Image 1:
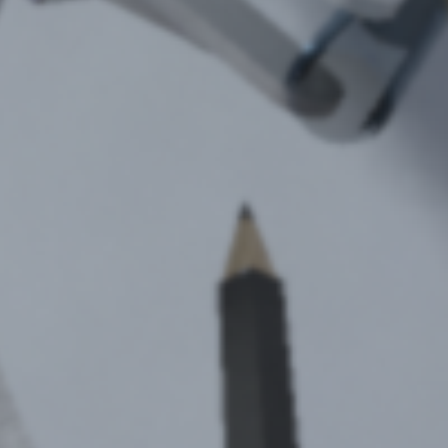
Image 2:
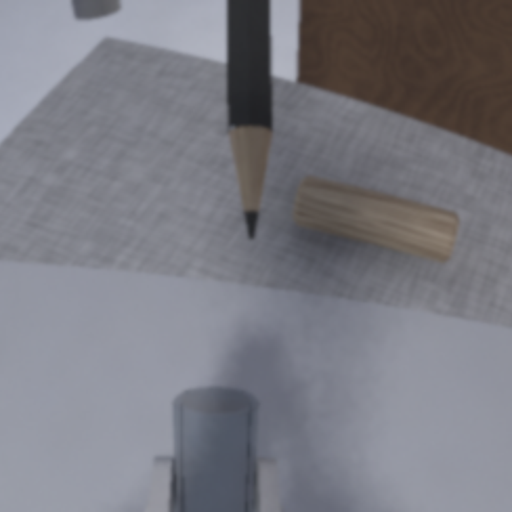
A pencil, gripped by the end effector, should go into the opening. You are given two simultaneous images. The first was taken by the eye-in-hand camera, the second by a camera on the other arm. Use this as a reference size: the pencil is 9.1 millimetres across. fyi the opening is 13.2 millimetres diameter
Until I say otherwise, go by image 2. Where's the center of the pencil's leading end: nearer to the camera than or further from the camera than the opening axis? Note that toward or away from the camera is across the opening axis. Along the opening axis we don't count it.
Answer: Nearer
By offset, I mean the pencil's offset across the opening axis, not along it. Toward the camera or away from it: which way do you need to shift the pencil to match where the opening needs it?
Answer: Away
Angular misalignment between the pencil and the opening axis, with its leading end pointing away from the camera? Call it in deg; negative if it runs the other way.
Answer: -20
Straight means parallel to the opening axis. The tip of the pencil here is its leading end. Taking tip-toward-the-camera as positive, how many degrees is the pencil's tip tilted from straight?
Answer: 20 degrees
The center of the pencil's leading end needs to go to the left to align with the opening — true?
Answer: Yes
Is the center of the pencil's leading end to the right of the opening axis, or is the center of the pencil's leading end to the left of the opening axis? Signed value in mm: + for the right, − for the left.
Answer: 6
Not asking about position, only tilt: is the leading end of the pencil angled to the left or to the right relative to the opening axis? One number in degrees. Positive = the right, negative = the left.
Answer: 1
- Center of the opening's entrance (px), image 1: (338, 94)
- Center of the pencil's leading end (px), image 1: (244, 205)
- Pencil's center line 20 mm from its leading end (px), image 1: (251, 297)
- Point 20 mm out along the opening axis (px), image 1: (301, 147)
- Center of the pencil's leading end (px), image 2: (251, 239)
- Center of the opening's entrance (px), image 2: (216, 400)
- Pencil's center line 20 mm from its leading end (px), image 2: (250, 131)
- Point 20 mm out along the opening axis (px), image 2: (217, 297)
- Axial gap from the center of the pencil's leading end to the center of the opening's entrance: 31 mm
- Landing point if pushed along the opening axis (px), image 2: (246, 404)
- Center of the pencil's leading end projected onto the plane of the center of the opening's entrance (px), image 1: (308, 117)
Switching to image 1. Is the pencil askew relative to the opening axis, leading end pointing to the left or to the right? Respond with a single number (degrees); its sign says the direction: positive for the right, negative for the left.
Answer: -19
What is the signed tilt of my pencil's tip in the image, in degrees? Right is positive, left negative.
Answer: -19°
